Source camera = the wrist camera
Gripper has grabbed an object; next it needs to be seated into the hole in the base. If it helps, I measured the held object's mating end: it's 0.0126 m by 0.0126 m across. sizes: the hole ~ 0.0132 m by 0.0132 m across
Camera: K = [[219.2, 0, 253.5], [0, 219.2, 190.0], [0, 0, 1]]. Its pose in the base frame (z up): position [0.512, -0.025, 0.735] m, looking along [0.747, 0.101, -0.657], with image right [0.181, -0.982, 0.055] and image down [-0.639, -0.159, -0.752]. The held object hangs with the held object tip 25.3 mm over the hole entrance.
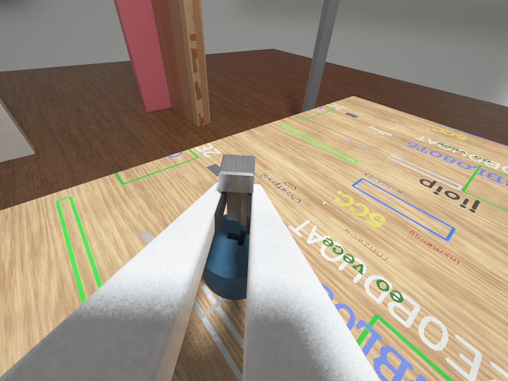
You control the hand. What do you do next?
Turn the object 9° clockwise, as seen from its top. Shift the object 0.1 cm to the left and 0.4 cm away from the viewer. Then guide it straight in.

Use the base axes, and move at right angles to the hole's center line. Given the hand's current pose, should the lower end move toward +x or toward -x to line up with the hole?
+x

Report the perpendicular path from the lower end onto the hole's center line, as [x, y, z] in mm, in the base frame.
[3.6, 1.9, 0.0]

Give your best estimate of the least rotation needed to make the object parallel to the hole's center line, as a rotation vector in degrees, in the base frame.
[0, 0, 0]
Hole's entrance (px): [236, 236]
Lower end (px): [237, 217]
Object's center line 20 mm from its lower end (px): [237, 194]
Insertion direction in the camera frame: [-0.05, 0.75, 0.66]
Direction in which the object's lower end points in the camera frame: [-0.05, 0.75, 0.66]
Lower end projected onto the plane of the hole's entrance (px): [237, 241]
